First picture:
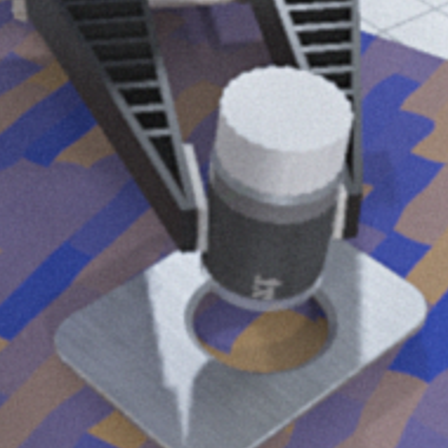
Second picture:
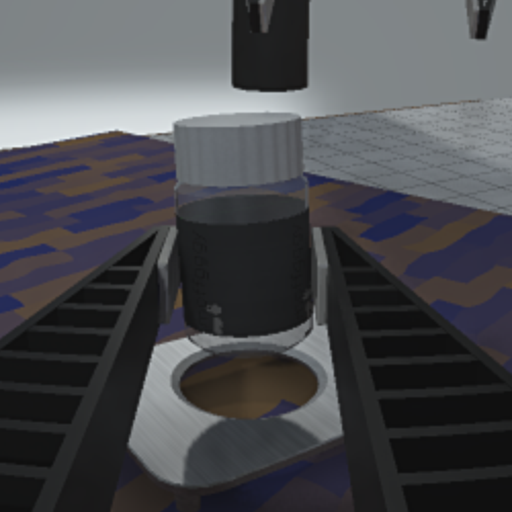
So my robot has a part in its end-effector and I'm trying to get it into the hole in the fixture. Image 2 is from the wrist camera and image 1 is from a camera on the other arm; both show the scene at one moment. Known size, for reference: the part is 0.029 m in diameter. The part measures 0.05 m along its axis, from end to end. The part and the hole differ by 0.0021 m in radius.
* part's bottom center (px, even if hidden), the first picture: (259, 271)
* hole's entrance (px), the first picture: (260, 318)
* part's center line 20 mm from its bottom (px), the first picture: (269, 210)
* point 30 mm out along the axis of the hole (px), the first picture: (267, 223)
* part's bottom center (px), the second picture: (249, 335)
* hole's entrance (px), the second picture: (249, 377)
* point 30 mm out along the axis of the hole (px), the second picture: (247, 261)
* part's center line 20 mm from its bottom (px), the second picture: (244, 252)
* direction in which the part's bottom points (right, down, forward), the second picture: [0.05, 0.99, 0.09]
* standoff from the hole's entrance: 1.28 cm
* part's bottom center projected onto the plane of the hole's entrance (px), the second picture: (250, 383)
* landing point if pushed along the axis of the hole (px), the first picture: (256, 310)
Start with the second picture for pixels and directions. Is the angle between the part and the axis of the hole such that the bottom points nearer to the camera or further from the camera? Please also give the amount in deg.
5 degrees nearer
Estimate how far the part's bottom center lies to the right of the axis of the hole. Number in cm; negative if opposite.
0.03
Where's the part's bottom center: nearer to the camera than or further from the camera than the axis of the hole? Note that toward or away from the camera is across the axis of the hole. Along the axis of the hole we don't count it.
nearer
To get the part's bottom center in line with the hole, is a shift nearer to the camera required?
no
